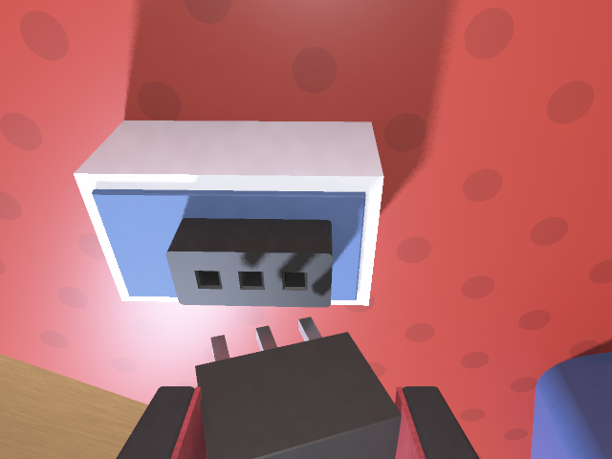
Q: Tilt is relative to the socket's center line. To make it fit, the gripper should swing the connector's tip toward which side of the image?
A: Right
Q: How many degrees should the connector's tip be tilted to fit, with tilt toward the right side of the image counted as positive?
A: 18°
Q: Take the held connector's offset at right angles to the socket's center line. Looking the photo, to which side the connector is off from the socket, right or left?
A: Right
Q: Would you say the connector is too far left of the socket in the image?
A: No
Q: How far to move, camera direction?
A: 8.4 mm toward the camera.
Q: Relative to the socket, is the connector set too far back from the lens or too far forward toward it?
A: Too far back from the lens, 8.4 mm.
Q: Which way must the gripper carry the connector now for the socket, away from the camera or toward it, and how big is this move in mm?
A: Toward the camera, 8.4 mm.
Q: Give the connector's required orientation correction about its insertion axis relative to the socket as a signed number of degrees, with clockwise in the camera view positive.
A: -2°
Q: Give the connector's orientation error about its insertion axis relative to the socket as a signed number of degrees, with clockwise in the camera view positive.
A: 2°
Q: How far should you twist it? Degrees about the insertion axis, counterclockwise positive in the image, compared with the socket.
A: +2
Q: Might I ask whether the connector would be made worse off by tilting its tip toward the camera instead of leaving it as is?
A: No
